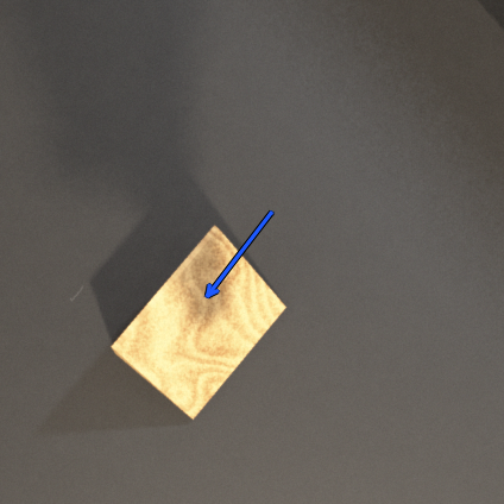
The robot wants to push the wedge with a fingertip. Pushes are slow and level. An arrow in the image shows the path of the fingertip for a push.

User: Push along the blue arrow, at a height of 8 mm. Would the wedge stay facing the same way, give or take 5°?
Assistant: Yes.

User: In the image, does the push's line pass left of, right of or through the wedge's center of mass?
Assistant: Through it

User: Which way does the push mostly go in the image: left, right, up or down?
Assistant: down

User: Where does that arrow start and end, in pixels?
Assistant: From (271, 212) to (207, 295)
